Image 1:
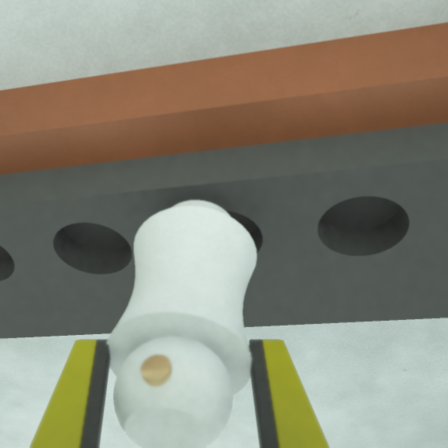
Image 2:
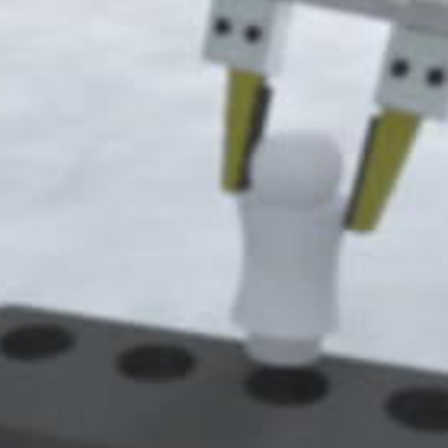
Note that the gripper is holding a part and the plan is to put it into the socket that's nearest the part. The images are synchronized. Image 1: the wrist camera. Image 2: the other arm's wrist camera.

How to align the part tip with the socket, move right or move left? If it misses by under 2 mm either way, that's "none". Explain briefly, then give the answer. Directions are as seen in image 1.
Tip at (198, 229), socket at (220, 239)
Gap along the axis ≈ 4.0 mm
Pushed straight in, it lands at (199, 217)
Its miss has a component of 22.7 px left
Scale that way ≈ 4.13 px/mm
Offset = 22.7 / 4.13 = 5.5 mm
Answer: right
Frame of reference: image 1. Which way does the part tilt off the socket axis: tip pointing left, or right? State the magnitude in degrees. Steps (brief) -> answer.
Tip at (198, 229)
50 mm back along its center line: (169, 420)
If it were straight, that would be at (177, 438)
The difference has a component of 8.7 px left
At about 5.75 px/mm, that's 8.7 / 5.75 = 1.5 mm
Its rear end leans asin(1.5 / 50) = 2° that way, so its tip points right
Answer: 2 deg right
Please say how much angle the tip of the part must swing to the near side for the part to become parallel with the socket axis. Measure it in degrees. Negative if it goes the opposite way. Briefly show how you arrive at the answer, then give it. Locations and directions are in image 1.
If it were straight, the part would be seen about 48° from end-on
It's seen about 41° from end-on
Its rear end leans 48 - 41 = 7° to the near side, so its tip points to the far side
Answer: 7
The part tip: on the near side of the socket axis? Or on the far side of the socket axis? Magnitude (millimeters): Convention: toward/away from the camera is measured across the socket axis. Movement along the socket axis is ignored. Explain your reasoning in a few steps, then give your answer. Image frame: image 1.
Image 1: tip at (198, 229), socket at (220, 239)
Image 2: tip at (283, 352), socket at (287, 385)
Let g be the gap along the axis, d the offset away from image 1's camera, and s the offset to the right in image 1
s ≈ -5.5 mm
In image 1 it looks -1.9 mm out along the axis: 0.75 g + 0.66 d + 0.02 s = -1.9
In image 2 it looks 8.0 mm out along the axis: 0.87 g - 0.43 d - 0.24 s = 8.0
Solving: g = 4.1 mm, d = -7.3 mm
Answer: 7.3 mm to the near side
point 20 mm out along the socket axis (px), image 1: (216, 306)
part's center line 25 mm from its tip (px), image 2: (290, 253)
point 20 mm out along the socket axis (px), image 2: (290, 309)
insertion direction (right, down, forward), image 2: [0.03, 0.87, 0.50]
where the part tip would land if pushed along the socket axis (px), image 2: (282, 366)
